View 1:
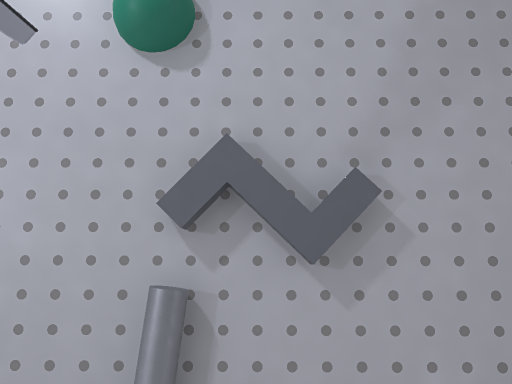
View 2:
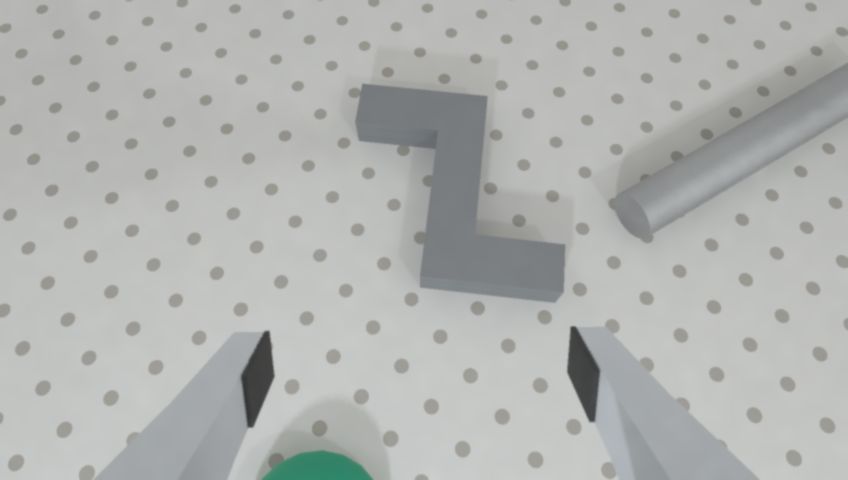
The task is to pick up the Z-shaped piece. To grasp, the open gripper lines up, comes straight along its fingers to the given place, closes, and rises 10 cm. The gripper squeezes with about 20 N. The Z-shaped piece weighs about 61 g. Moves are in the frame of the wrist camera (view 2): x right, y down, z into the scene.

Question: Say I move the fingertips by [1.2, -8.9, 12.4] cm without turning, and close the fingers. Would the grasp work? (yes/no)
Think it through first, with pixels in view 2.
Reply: Open fingertips: [375, 92] and [525, 90]
Their height above the table: 4.4 cm
Way in: clear.
Between the pads: nothing. They close 2.9 cm short of it.
Answer: no

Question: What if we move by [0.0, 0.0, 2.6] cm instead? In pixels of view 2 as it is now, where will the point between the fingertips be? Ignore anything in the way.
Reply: [421, 332]

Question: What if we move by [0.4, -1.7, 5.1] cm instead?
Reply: [436, 263]

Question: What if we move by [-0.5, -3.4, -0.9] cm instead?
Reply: [393, 195]

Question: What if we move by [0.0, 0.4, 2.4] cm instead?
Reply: [421, 349]

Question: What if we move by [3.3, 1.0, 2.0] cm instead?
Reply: [550, 373]

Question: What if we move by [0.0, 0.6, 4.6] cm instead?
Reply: [421, 342]

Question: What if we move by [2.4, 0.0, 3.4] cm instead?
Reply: [508, 328]
